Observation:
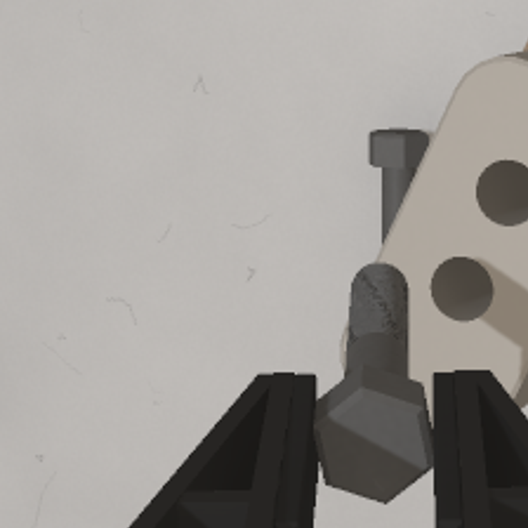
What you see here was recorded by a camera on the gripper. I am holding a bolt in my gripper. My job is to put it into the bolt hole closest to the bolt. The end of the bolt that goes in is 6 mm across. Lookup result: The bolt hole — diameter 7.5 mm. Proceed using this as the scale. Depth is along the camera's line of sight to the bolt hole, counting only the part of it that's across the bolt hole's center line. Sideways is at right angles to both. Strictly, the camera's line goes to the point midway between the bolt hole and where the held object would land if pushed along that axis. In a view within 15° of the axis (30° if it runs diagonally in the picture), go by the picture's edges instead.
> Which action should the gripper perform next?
Swing the bolt's tail end 18 degrees up in the image and 12 degrees away from the camera, pivoting on its tip. Move the bolt 4.2 mm down in the image. Then push it straight in.
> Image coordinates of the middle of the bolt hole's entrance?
[461, 289]
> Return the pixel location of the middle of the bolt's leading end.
[379, 288]
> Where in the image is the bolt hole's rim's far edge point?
[434, 303]
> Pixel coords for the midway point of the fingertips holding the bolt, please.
[375, 419]
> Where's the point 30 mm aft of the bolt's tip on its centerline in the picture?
[375, 405]
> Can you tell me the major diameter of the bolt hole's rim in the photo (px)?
66 px
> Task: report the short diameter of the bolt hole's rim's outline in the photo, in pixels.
61 px
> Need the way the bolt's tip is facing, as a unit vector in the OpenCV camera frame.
[0.02, -0.30, 0.95]
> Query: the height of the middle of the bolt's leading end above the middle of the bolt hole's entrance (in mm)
22.0 mm
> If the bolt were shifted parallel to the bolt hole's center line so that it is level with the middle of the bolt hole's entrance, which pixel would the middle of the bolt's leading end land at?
[446, 255]
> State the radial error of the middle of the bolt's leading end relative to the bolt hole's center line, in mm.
4.2 mm
